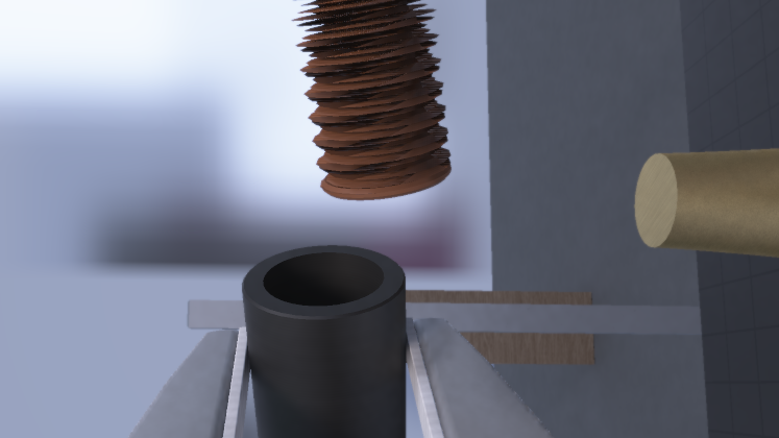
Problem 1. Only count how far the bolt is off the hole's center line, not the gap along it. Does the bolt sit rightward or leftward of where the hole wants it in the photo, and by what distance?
Rightward, 10.7 mm

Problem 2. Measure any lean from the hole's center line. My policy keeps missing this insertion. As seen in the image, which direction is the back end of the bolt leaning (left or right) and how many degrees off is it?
Left, 7 degrees

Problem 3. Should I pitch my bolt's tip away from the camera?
Yes.

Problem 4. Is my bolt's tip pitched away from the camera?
No.

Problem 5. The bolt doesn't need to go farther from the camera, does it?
Yes, it does.

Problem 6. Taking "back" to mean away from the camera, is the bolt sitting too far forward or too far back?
too far forward
